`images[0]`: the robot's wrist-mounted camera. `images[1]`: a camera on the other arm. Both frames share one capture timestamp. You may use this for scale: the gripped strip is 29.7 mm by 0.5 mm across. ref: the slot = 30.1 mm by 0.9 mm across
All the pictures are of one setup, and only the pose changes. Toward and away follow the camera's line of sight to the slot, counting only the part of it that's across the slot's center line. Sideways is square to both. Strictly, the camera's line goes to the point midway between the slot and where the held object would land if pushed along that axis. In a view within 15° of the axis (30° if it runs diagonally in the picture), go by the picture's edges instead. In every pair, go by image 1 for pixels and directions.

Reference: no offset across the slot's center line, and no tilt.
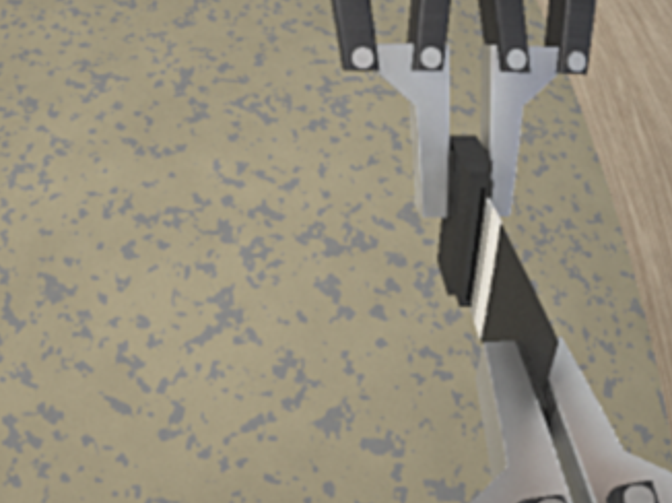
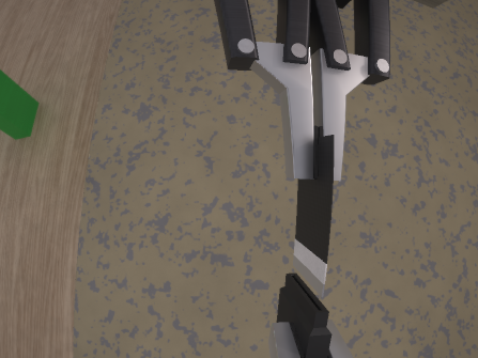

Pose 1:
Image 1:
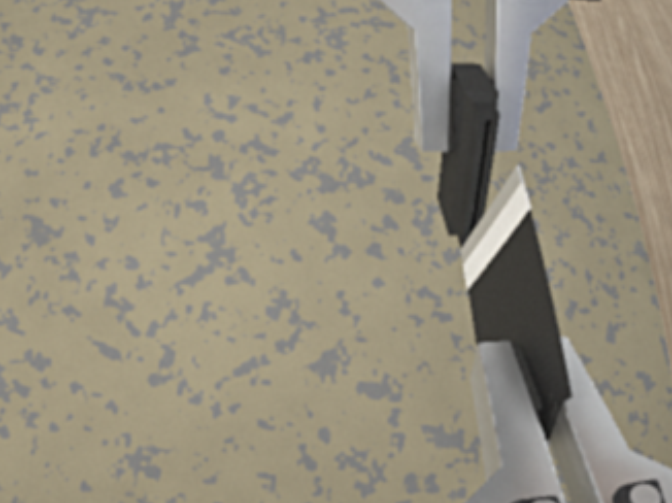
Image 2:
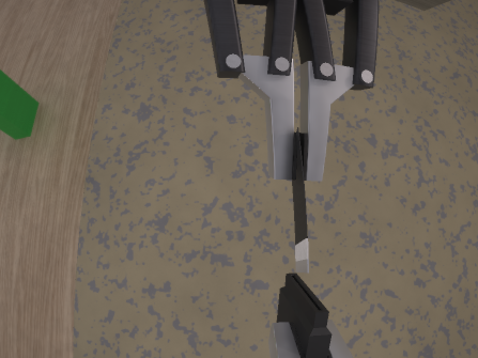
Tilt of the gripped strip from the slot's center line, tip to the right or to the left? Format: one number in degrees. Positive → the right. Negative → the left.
+8

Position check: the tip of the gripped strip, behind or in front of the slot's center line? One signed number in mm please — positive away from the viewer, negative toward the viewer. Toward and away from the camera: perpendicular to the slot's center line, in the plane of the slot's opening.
+3

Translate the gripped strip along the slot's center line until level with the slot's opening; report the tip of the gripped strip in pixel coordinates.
(482, 197)

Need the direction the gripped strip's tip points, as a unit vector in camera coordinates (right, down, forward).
[0.00, -0.82, 0.57]

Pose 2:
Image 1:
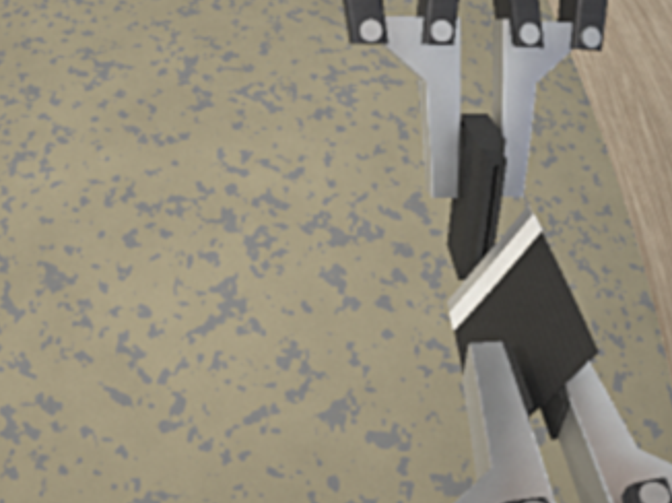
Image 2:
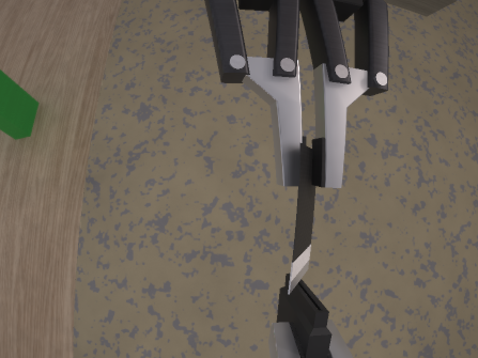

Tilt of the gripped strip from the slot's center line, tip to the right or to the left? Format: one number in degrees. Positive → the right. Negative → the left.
+2

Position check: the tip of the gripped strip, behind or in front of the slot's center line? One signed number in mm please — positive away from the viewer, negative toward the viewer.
+5

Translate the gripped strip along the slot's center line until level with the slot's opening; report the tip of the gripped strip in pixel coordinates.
(486, 252)

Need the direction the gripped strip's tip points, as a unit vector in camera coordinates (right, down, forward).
[0.06, -0.52, 0.85]
